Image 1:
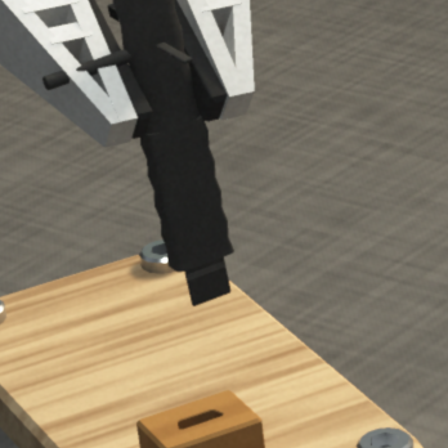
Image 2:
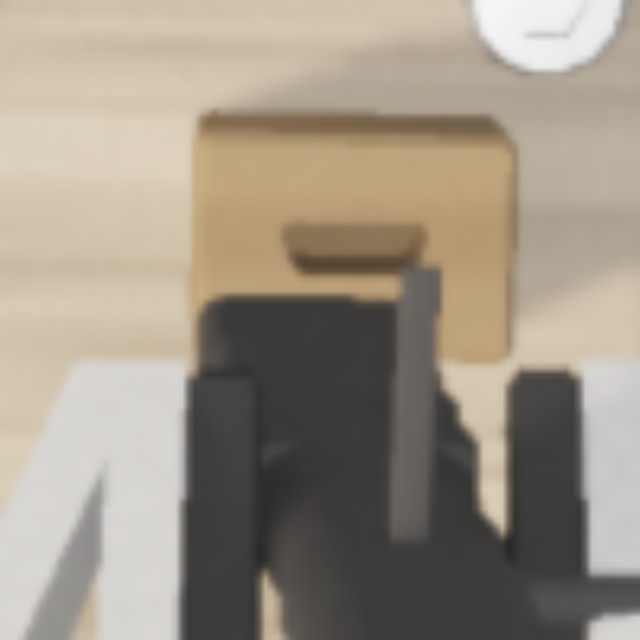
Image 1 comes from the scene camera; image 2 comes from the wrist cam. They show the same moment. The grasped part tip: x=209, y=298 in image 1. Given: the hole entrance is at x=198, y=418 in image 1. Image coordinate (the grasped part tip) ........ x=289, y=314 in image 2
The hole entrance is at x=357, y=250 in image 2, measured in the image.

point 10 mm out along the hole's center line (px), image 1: x=188, y=344
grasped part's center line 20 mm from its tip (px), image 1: x=175, y=141
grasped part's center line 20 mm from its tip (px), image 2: x=354, y=479
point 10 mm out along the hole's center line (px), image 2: x=373, y=292
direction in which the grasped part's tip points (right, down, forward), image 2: [-0.12, -0.19, 0.97]
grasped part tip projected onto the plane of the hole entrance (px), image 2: x=271, y=246
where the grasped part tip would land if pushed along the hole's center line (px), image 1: x=224, y=410
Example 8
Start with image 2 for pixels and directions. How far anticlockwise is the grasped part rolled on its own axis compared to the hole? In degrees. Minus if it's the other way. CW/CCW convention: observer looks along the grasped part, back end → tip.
-0.1
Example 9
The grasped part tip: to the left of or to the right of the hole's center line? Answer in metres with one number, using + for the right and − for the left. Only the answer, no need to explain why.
-0.0034
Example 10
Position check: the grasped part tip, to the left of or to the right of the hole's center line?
left
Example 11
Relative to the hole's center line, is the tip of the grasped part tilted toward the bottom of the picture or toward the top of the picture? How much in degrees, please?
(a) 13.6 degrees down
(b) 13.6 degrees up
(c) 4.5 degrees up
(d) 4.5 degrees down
c
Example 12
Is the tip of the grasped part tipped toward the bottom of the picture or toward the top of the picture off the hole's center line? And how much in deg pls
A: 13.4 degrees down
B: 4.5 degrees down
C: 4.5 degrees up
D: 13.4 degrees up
C
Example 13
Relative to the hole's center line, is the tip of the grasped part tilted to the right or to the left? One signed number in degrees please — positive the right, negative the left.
-3.2
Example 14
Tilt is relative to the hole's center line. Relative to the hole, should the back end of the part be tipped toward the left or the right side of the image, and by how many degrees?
Toward the left side, 3.2 degrees
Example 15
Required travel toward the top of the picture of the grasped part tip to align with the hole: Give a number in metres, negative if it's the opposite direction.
-0.0002
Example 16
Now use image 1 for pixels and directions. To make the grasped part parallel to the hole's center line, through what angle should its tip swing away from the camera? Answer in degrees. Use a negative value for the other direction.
2.9
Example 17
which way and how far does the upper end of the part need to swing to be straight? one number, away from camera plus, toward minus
-2.9°
